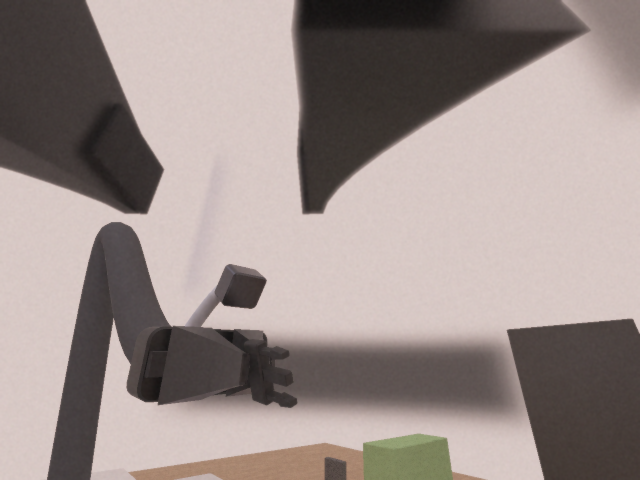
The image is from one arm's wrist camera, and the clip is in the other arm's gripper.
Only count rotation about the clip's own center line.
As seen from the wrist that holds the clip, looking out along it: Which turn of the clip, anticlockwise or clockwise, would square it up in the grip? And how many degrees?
Anticlockwise, 20°
